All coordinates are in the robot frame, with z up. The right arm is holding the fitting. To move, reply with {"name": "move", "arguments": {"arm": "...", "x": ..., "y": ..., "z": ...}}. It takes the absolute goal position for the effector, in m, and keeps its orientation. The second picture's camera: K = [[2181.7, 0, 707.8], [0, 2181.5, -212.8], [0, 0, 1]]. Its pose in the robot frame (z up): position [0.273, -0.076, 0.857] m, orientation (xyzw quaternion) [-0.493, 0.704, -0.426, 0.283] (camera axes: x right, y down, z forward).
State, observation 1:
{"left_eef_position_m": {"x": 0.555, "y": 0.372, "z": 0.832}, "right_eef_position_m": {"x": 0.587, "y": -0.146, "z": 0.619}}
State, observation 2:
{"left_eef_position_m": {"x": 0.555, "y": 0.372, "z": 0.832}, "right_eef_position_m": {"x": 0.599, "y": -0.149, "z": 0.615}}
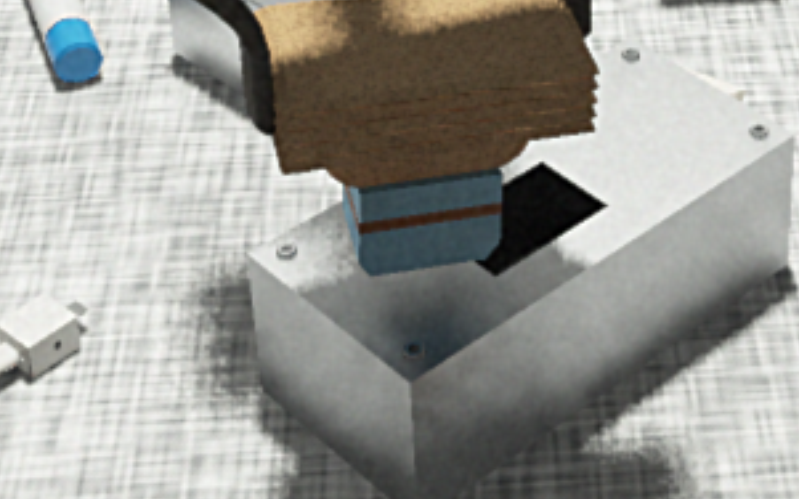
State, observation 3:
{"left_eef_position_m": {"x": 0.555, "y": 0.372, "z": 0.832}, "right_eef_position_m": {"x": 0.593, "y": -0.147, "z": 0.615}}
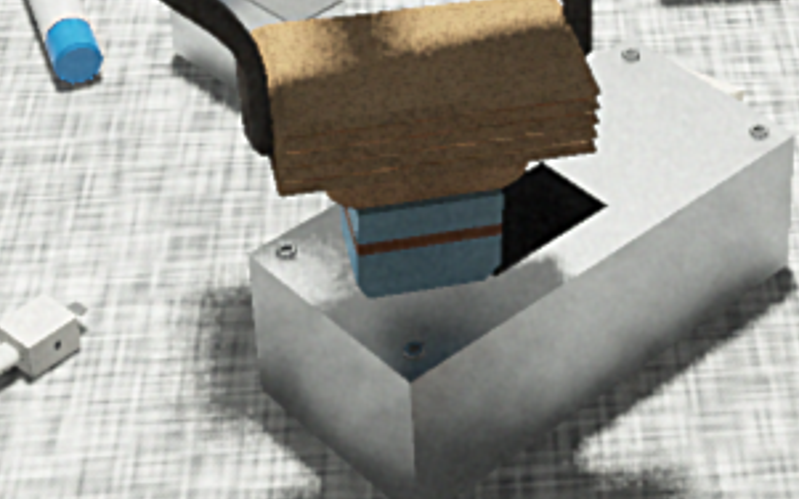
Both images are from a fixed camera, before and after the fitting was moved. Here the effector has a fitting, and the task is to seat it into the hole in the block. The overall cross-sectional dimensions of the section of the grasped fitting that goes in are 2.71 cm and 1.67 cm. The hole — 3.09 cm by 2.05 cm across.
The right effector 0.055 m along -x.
{"name": "move", "arguments": {"arm": "right", "x": 0.538, "y": -0.147, "z": 0.615}}
